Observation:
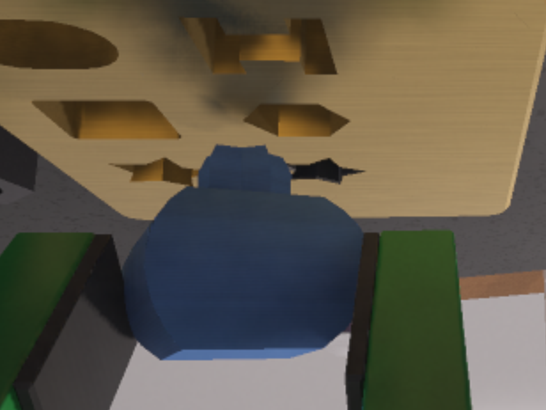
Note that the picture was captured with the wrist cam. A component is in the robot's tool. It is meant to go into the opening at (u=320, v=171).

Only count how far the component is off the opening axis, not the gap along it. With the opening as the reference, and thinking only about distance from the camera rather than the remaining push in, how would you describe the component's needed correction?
Further from the camera
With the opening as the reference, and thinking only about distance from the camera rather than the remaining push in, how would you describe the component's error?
Closer to the camera than the target
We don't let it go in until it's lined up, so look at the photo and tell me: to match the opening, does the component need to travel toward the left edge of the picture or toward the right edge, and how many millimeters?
Toward the right edge, 11.1 mm
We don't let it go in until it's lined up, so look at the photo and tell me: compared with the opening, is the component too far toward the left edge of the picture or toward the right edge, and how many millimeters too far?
Toward the left edge, 11.1 mm
